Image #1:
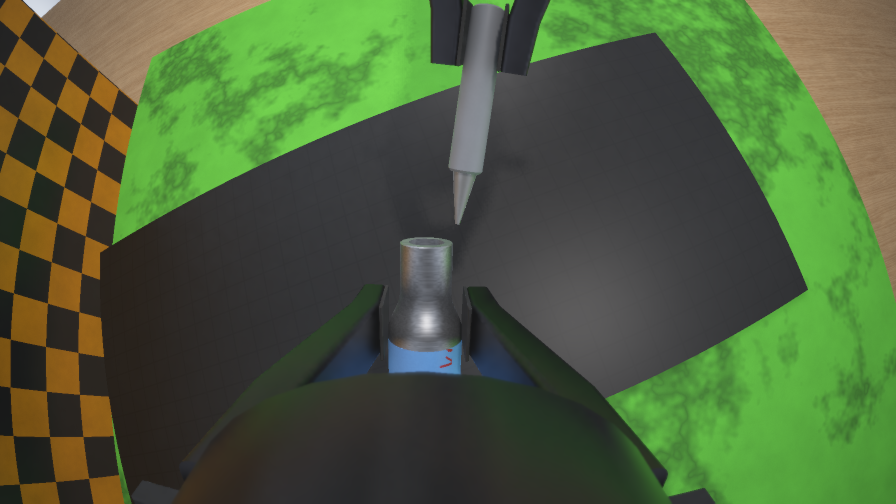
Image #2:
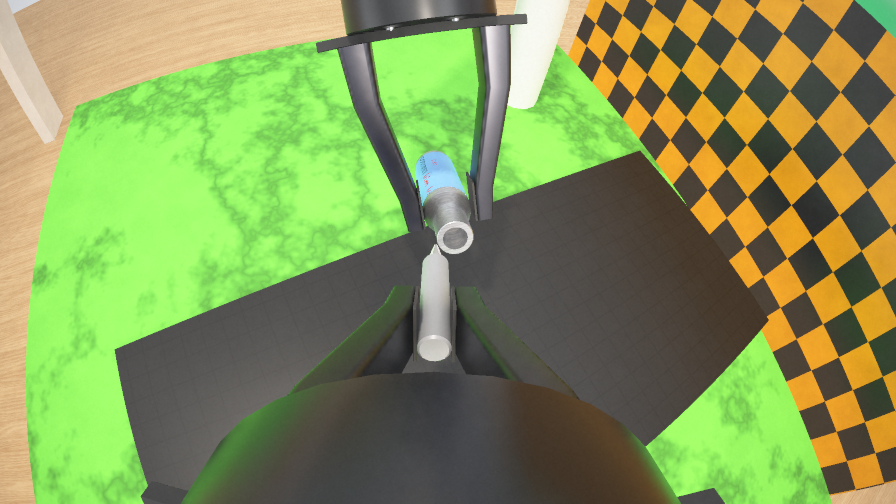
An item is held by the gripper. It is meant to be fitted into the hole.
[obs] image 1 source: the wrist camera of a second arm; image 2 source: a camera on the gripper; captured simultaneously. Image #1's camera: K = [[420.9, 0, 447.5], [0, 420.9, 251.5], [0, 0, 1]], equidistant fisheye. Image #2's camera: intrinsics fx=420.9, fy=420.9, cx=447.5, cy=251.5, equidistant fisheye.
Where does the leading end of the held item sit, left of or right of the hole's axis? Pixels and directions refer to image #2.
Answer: Left

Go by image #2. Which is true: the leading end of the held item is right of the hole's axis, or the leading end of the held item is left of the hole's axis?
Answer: Left

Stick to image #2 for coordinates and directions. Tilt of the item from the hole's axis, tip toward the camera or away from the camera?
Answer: Away

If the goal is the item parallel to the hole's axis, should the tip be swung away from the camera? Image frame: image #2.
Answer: No

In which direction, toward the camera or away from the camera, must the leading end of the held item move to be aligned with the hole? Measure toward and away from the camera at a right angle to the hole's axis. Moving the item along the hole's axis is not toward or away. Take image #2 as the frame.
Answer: Away
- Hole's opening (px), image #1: (426, 242)
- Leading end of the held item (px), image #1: (457, 223)
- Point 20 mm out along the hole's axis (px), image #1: (427, 192)
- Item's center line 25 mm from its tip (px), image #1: (466, 160)
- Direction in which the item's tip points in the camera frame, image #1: [-0.14, 0.95, 0.27]
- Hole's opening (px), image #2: (455, 238)
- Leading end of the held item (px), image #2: (435, 245)
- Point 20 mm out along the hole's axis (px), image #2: (460, 256)
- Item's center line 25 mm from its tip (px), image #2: (435, 268)
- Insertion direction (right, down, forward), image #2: [-0.13, -0.50, 0.85]
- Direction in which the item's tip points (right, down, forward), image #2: [-0.02, -0.47, 0.88]
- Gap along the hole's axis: 8.0 mm
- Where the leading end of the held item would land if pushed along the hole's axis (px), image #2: (434, 238)
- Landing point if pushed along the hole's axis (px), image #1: (456, 243)

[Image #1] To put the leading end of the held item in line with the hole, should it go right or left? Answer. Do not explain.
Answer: Left

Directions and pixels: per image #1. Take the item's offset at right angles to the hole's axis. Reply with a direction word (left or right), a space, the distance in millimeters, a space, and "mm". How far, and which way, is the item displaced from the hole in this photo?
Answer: right 11.9 mm
